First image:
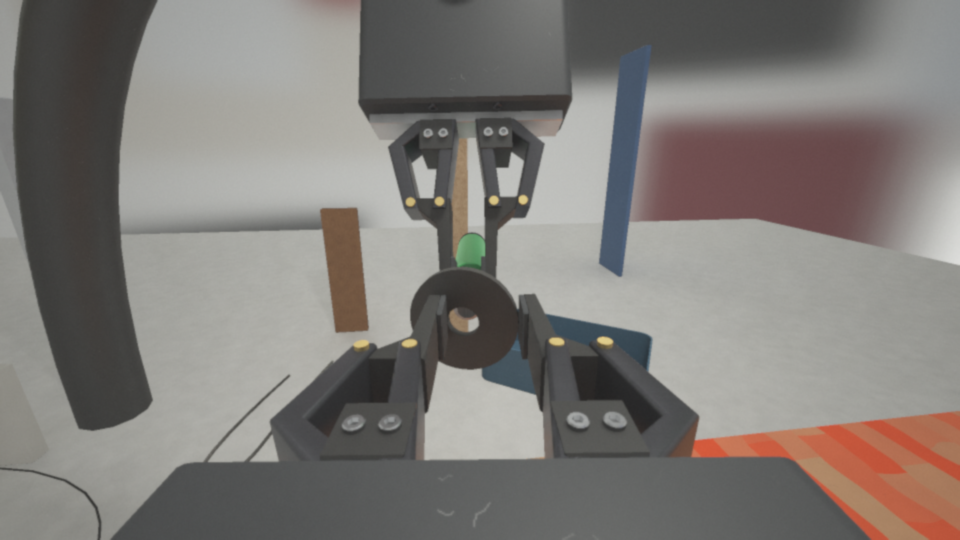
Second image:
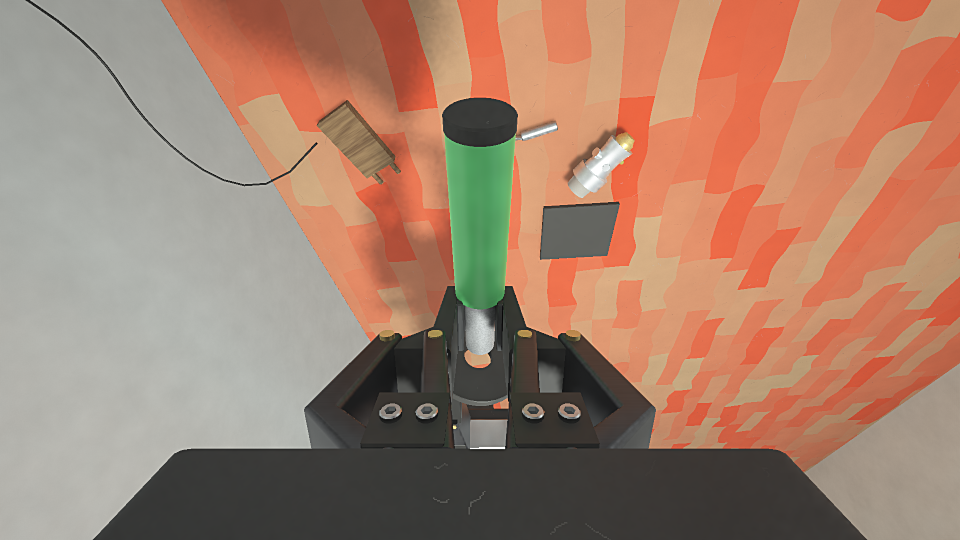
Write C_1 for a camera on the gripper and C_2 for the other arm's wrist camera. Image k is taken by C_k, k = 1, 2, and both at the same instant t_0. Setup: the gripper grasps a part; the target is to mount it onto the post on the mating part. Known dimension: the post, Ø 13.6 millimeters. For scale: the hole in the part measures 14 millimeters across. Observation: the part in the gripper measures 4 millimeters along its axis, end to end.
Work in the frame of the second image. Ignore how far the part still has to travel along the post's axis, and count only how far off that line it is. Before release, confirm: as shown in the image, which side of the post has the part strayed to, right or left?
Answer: Left
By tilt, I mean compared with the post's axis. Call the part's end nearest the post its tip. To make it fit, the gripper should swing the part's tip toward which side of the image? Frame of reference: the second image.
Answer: Left
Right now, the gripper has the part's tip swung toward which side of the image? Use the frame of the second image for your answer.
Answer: Right
